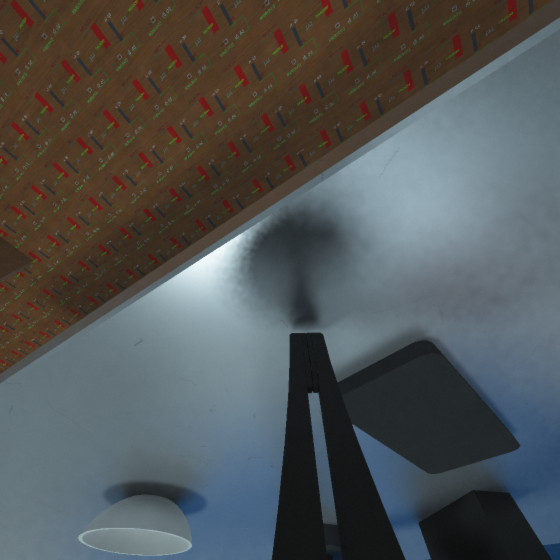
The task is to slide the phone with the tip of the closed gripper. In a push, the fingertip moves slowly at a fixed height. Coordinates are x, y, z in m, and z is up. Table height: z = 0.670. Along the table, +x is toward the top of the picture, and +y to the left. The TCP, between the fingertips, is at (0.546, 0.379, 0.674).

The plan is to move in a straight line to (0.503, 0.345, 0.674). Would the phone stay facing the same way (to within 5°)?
Yes.

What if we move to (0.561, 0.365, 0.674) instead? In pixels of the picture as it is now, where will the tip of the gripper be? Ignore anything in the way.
(339, 310)

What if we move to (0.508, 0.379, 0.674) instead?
(301, 384)
